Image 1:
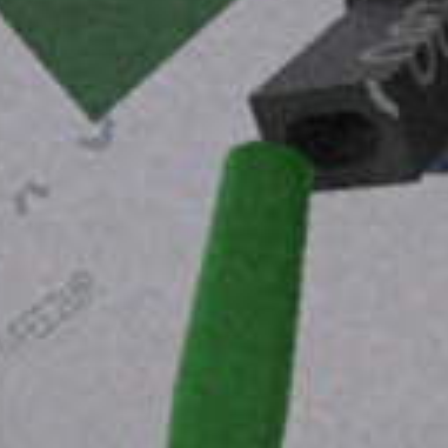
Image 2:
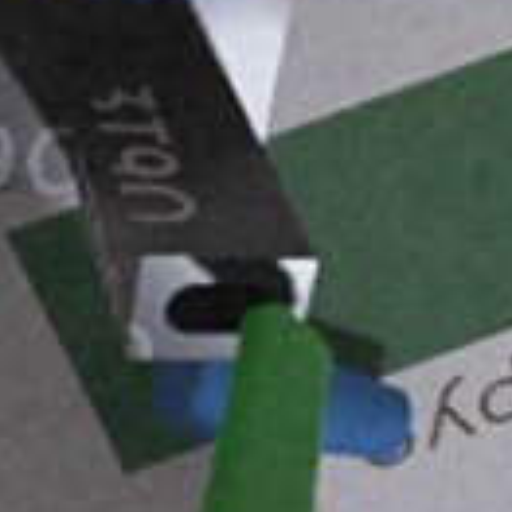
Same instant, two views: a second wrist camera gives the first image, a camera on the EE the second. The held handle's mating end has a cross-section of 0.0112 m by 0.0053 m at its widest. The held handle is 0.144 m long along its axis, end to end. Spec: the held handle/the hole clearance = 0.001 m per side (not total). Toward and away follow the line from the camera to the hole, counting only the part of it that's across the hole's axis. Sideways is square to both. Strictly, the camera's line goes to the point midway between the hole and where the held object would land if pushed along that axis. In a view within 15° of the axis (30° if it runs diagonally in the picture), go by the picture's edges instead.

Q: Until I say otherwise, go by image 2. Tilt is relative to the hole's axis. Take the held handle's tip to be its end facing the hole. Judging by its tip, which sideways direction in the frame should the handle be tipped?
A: Left

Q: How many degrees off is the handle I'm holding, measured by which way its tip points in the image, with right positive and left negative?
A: 14.7°

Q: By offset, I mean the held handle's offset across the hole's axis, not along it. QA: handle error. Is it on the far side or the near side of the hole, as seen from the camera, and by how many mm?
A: Far side, 3.6 mm

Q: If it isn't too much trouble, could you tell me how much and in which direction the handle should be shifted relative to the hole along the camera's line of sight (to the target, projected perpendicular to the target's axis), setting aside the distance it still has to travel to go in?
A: 3.6 mm toward the camera

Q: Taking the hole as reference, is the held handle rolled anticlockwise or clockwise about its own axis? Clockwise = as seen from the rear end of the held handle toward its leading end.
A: clockwise

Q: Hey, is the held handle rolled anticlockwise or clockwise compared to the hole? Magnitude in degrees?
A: 28.3 degrees clockwise

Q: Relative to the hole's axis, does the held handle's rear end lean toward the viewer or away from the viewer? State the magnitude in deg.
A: 15.4 degrees toward

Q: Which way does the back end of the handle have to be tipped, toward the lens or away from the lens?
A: Away from the lens
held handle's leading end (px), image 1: (271, 153)
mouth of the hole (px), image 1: (331, 139)
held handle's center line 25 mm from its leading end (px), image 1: (254, 254)
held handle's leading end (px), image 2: (289, 326)
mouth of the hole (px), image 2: (221, 309)
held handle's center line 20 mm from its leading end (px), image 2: (275, 413)
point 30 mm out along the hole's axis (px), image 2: (287, 480)
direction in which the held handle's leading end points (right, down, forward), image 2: [0.00, -0.49, 0.87]
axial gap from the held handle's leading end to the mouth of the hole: 2.8 mm
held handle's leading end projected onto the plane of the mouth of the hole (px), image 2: (283, 311)
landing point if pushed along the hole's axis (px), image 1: (280, 144)
